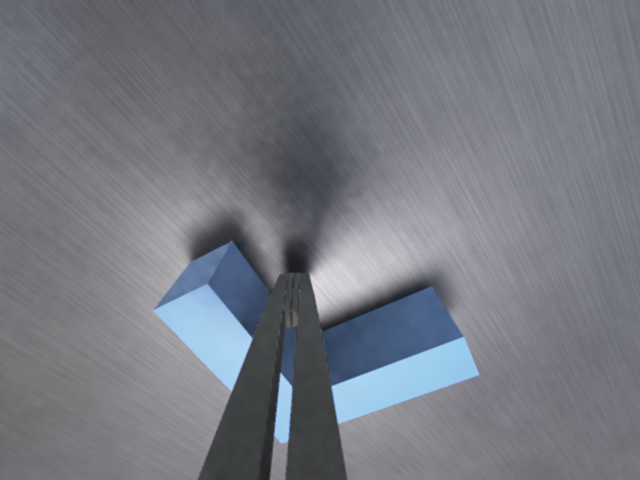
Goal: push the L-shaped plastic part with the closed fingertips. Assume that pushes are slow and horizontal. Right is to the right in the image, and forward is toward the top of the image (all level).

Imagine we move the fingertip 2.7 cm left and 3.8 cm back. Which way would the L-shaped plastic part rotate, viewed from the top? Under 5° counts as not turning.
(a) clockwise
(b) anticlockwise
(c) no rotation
b

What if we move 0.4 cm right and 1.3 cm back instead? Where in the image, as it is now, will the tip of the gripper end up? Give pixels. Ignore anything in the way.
(304, 304)
